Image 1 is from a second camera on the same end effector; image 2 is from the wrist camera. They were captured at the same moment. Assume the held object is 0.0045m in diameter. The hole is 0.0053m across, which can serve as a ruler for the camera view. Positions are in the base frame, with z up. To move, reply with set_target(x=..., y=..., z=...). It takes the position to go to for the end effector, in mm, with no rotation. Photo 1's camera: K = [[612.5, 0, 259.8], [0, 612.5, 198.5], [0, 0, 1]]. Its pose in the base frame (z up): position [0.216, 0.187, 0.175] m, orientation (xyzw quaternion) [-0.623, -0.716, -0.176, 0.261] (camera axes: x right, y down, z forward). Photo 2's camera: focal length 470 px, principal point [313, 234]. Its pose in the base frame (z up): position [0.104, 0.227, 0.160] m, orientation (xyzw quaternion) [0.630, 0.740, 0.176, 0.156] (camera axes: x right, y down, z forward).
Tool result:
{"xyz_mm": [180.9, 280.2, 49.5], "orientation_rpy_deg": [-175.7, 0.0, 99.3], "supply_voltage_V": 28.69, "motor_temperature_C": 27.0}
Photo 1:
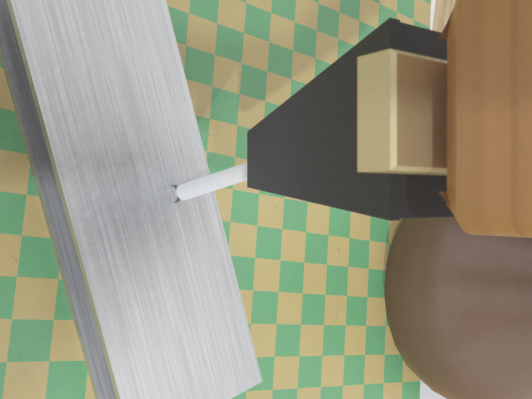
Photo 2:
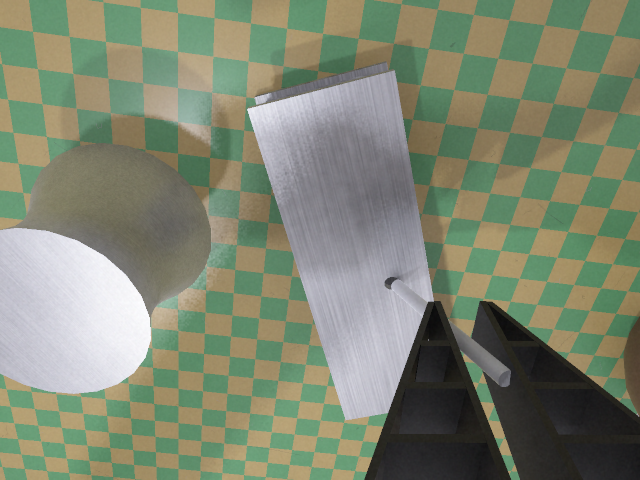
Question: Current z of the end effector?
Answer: 49.5 mm

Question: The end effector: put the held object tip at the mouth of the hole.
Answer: set_target(x=181.3, y=278.7, z=47.7)

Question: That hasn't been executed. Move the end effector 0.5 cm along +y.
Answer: set_target(x=180.9, y=285.2, z=49.5)

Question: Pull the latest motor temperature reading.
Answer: 27.0 C
